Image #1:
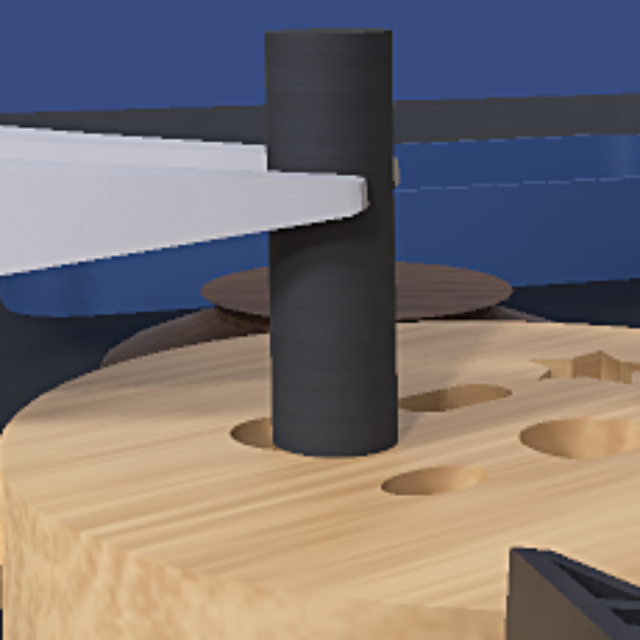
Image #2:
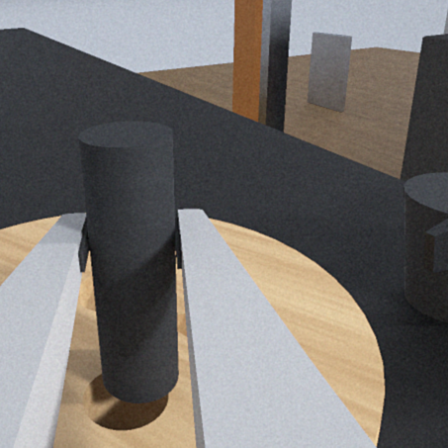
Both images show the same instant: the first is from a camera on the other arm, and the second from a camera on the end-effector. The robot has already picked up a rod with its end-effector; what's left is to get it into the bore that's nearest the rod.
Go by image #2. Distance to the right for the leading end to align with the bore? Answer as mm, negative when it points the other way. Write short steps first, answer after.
Leading end at (140,374), bore at (125,396)
Gap along the axis ≈ 0.1 mm
Pushed straight in, it lands at (140,374)
Its miss has a component of 16.4 px to the right
Scale that way ≈ 4.14 px/mm
Offset = 16.4 / 4.14 = 4.0 mm
So: -4.0
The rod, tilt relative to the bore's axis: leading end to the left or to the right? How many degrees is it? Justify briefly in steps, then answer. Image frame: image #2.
Leading end at (140,374)
50 mm back along its center line: (128,187)
If it were straight, that would be at (128,187)
The difference has a component of 0.0 px to the left
At about 4.77 px/mm, that's 0.0 / 4.77 = 0.0 mm
Its back end leans asin(0.0 / 50) = 0° that way
So: 0°
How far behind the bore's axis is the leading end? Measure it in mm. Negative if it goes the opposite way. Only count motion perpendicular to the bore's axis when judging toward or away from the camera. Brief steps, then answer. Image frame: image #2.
Image #2: leading end at (140,374), bore at (125,396)
Image #1: leading end at (335,440), bore at (295,432)
Let g be the gap along the axis, d the offset away from image #2's camera, and s the offset to the right in image #2
s ≈ 4.0 mm
In image #2 it looks 4.6 mm out along the axis: 0.72 g + 0.69 d - 0.01 s = 4.6
In image #1 it looks 5.9 mm across the axis (right is positive): 0.99 d - 0.16 s = 5.9
Solving: g = 0.1 mm, d = 6.6 mm
So: 6.6
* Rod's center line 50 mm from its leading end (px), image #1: (329,109)
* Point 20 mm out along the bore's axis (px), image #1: (293,303)
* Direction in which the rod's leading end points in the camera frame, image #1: [0.02, 1.00, 0.06]
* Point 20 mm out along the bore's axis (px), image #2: (120,326)
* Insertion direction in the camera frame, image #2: [0.04, 0.92, 0.39]
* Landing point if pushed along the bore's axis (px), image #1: (335,441)
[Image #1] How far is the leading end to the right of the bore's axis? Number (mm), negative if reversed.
5.9
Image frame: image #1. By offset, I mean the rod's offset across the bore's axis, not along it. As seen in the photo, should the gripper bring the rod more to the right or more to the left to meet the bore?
It should bring it more to the left.
